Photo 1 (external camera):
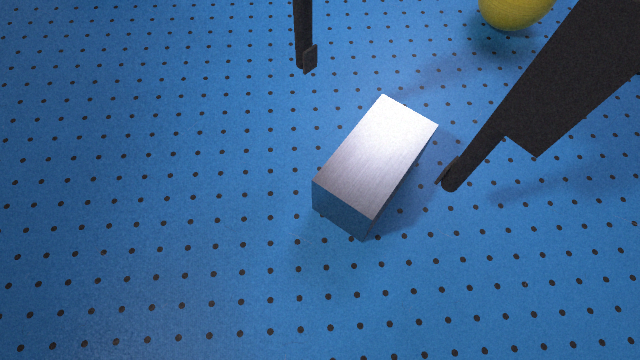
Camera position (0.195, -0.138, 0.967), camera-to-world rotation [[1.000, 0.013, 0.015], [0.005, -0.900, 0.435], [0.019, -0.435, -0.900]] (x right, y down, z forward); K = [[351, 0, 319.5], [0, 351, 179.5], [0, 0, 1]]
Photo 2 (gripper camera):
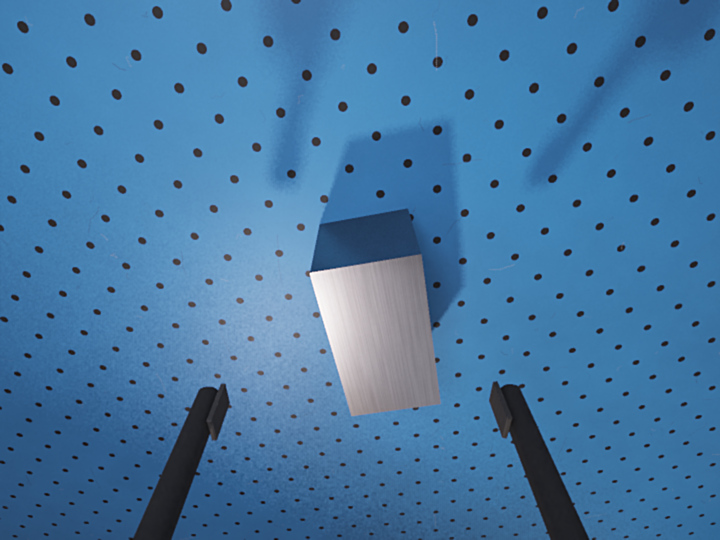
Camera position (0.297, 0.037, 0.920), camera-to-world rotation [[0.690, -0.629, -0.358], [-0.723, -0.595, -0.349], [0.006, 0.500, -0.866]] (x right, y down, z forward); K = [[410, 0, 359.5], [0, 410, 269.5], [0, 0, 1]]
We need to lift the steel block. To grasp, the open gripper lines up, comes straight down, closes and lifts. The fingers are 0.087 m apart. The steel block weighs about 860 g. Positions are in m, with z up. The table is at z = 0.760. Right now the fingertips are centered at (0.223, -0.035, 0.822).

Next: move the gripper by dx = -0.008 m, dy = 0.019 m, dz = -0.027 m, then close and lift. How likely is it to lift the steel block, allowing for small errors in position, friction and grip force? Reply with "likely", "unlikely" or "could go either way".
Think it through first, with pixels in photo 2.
Open fingertips: (193, 324) and (422, 322)
Their height above the table: 0.035 m
Way in: a finger hits the steel block at (427, 339).
Answer: unlikely

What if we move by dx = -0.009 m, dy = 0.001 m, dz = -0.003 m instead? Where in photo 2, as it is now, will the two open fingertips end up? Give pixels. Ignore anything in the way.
(213, 398) and (465, 396)

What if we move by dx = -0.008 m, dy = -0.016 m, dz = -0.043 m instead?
(274, 346) and (470, 344)

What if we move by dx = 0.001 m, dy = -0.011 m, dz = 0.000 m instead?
(257, 407) and (512, 405)

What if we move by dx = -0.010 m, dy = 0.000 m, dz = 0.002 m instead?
(210, 411) and (468, 409)

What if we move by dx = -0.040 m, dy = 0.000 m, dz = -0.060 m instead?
(214, 343) and (390, 341)

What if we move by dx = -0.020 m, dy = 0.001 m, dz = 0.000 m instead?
(193, 421) and (443, 419)

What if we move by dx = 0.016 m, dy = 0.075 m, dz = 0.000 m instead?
(15, 212) and (360, 210)
